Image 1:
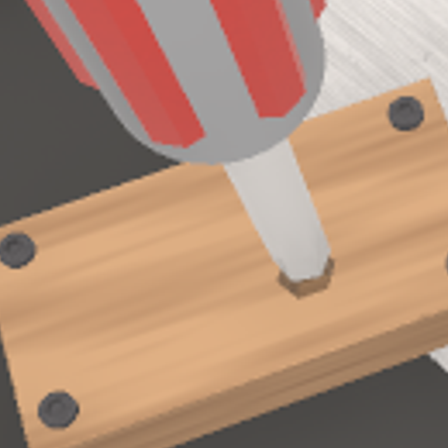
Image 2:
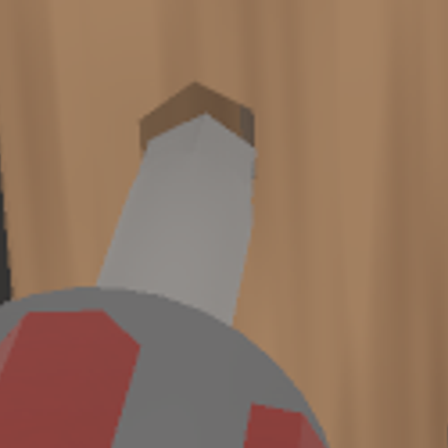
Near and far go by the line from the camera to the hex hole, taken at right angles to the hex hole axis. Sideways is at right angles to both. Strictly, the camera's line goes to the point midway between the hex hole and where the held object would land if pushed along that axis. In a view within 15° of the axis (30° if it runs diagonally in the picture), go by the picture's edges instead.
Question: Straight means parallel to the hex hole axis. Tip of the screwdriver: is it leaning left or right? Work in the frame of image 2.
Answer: Right.

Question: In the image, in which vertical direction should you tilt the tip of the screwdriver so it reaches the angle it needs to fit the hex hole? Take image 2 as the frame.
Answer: Down

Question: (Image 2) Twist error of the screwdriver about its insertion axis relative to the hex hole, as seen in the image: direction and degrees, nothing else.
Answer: clockwise 8.0°

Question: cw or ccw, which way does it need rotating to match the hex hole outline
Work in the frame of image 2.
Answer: ccw
